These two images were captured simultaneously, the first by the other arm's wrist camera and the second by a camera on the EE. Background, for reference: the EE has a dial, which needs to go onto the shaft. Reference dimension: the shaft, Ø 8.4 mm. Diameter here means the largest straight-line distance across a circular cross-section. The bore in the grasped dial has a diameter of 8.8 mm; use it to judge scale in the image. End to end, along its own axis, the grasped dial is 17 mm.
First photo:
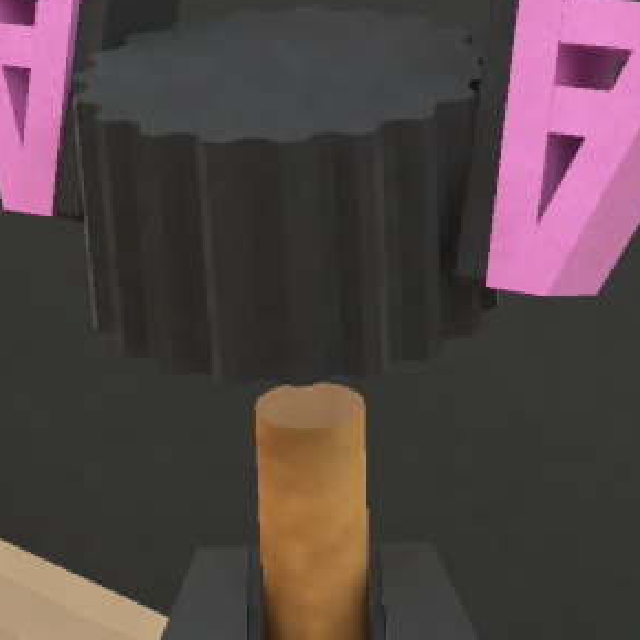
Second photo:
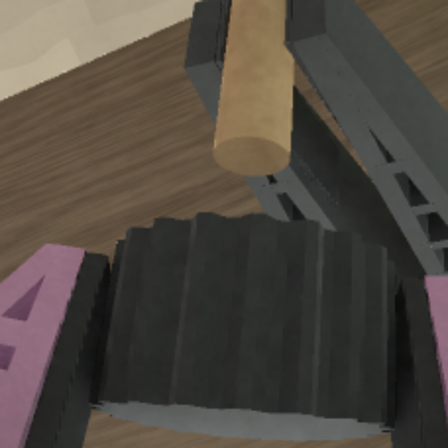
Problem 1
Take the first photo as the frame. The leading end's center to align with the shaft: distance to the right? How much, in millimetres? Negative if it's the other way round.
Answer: +1
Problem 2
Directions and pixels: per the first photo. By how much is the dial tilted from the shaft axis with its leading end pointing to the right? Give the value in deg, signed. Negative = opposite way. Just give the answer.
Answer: +1
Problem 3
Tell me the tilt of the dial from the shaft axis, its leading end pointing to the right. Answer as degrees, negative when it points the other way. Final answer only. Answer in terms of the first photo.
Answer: +1
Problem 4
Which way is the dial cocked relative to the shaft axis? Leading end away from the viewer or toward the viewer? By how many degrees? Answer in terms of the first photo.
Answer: away, 2 degrees
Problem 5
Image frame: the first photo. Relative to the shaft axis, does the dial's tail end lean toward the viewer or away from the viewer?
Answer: toward
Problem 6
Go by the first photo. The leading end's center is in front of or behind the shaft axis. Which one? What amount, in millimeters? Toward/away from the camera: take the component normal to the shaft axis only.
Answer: in front, 5 mm
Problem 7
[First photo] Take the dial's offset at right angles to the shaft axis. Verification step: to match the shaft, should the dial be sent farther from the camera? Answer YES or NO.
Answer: YES
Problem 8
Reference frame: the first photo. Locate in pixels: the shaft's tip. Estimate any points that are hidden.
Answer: [310, 405]
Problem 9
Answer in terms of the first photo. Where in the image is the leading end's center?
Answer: [294, 294]
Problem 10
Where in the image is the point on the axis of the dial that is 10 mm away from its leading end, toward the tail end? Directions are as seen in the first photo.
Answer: [287, 167]
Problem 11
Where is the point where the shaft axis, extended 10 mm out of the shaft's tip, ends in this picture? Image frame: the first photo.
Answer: [306, 285]
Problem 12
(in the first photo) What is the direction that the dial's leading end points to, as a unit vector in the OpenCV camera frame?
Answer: [0.06, 0.92, 0.39]
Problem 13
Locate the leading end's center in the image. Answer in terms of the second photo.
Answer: [254, 267]
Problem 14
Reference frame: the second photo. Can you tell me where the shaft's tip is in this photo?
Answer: [251, 157]
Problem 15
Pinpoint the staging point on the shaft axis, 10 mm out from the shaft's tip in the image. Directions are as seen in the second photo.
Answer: [244, 240]
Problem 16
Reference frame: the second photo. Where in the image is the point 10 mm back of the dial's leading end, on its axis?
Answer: [247, 357]
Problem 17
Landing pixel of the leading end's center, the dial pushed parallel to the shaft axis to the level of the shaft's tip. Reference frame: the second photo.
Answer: [261, 177]
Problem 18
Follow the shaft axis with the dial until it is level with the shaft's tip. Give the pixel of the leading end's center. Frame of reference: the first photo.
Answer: [298, 432]
